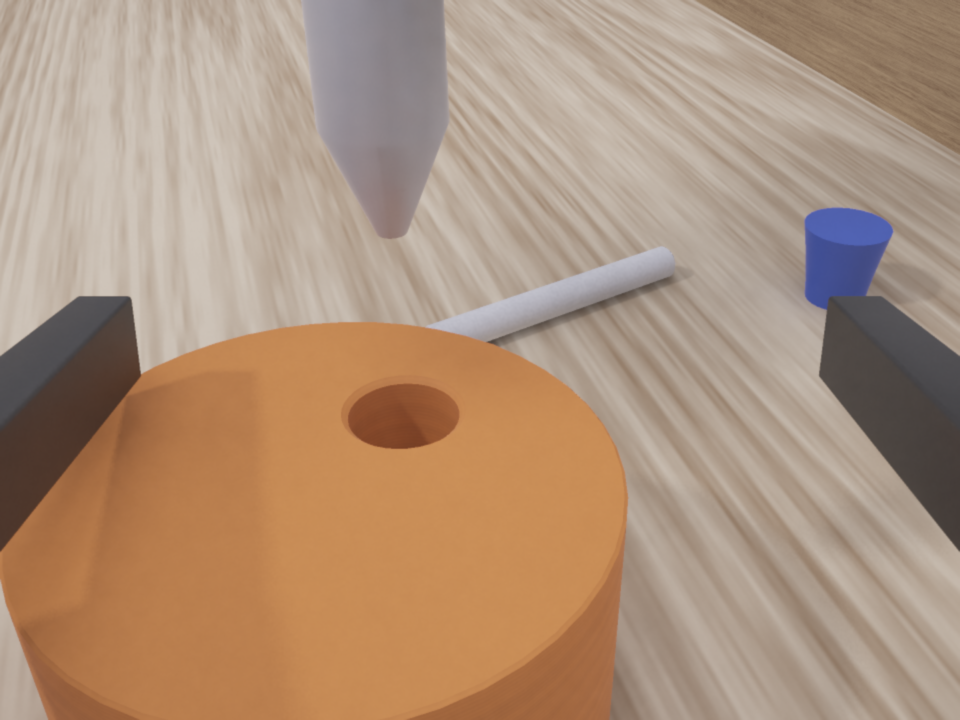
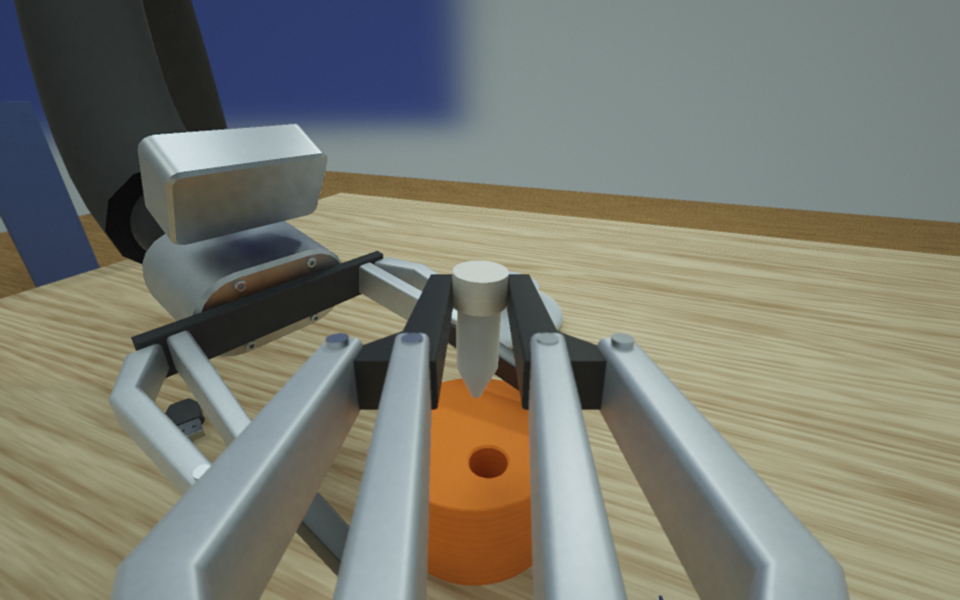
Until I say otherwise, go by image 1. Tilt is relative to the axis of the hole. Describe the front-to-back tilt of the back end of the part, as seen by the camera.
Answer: Leaning away from the camera
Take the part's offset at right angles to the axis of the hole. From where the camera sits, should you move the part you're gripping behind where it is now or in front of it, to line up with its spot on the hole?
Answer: Behind
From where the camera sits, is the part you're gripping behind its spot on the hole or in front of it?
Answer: In front
